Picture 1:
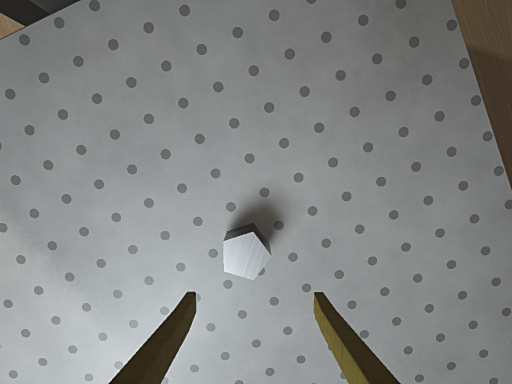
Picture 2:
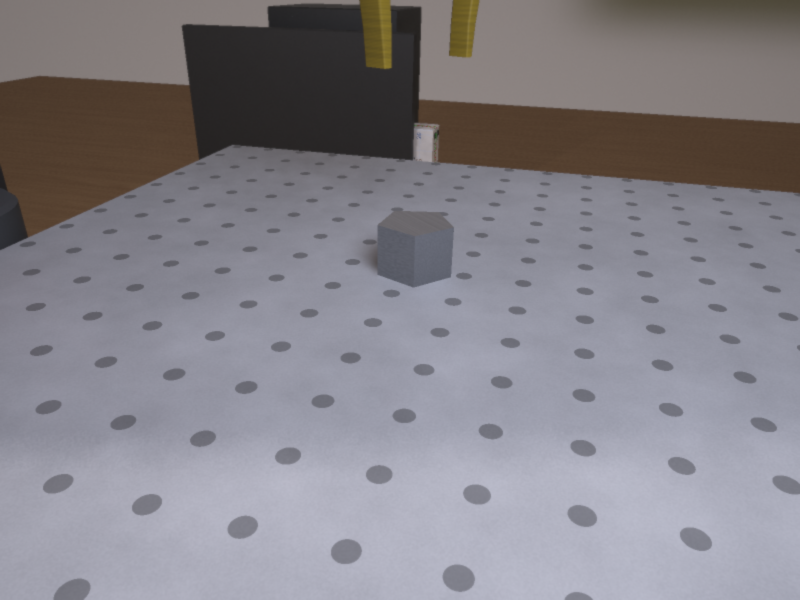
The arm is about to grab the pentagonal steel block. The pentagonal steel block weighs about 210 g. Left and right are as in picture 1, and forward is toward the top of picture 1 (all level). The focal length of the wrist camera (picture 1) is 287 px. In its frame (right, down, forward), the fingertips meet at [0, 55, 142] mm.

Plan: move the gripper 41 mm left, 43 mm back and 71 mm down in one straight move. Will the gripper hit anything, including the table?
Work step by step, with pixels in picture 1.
Path of the gripper's tip: [255, 302] to [200, 307]
Height above the table: 103 mm to 33 mm
Nothing is in the way.
Answer: No
